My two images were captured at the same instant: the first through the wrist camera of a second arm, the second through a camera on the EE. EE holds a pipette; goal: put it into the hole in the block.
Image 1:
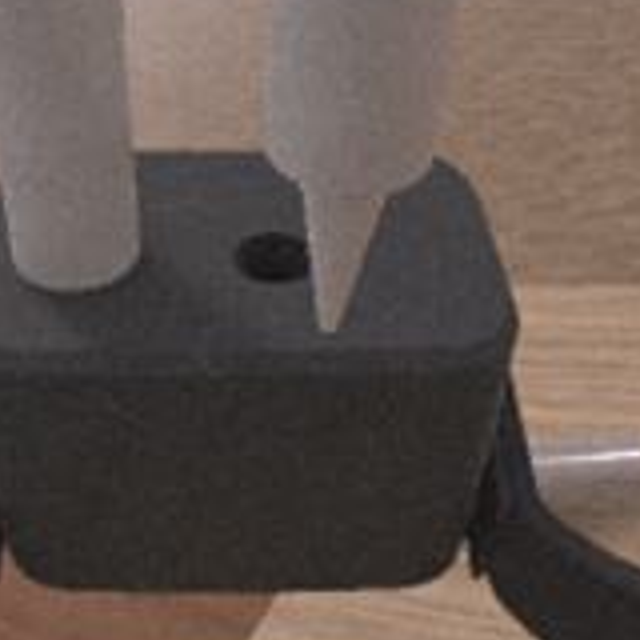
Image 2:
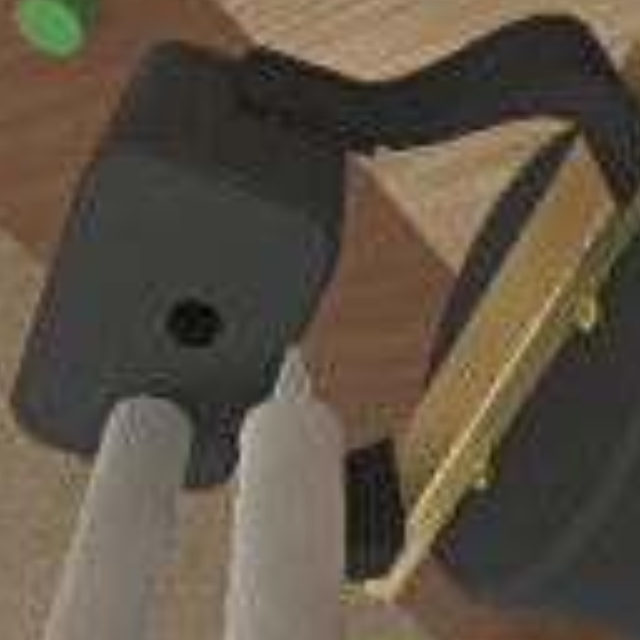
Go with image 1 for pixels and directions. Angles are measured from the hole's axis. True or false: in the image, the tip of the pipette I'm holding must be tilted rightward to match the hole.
True

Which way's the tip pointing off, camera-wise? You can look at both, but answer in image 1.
Away from the camera.

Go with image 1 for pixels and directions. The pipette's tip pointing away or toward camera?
away

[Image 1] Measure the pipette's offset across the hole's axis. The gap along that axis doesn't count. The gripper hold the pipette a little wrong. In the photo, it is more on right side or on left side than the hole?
Right side

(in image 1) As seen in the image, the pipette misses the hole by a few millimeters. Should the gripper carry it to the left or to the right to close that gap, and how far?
To the left, 4.8 mm

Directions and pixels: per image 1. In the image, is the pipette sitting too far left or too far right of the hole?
Right

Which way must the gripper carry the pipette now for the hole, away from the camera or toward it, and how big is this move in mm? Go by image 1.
Away from the camera, 12.2 mm.

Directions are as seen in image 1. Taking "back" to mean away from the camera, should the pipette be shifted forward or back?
back
